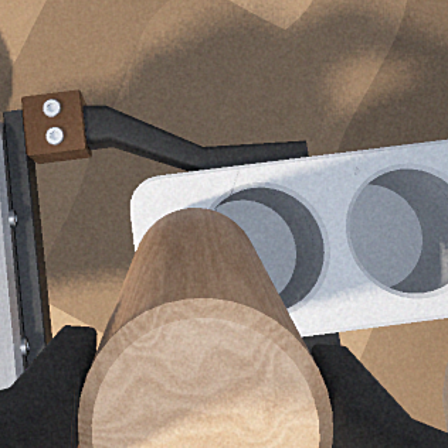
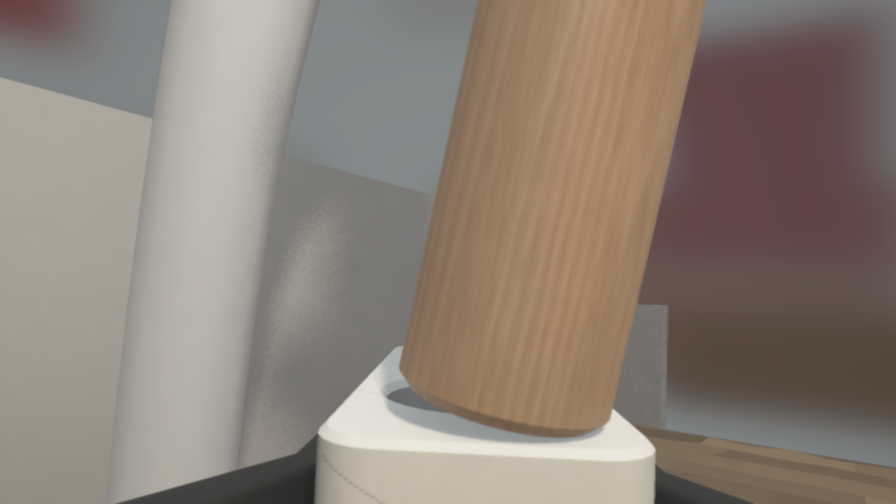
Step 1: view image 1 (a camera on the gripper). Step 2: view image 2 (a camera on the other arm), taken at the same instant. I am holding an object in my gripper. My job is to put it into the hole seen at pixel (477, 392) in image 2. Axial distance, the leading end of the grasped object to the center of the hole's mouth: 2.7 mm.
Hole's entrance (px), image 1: (262, 249)
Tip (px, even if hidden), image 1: (195, 268)
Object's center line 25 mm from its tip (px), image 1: (196, 287)
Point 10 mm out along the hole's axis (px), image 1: (268, 248)
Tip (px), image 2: (500, 399)
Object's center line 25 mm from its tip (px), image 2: (536, 237)
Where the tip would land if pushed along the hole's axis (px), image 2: (499, 418)
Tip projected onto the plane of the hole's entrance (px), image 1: (194, 268)
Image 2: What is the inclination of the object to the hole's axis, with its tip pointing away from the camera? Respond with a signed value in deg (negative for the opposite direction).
4
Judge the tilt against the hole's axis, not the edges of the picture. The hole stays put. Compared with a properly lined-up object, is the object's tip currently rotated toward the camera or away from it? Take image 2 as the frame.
The tip is rotated 4° away from the camera.
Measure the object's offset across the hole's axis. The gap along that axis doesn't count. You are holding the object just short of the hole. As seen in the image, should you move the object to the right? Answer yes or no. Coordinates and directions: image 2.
No
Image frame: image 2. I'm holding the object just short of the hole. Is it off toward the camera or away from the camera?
It's off toward the camera.
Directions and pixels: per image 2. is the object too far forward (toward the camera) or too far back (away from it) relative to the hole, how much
too far forward, 18 mm
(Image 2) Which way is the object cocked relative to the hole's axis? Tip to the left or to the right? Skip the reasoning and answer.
Left
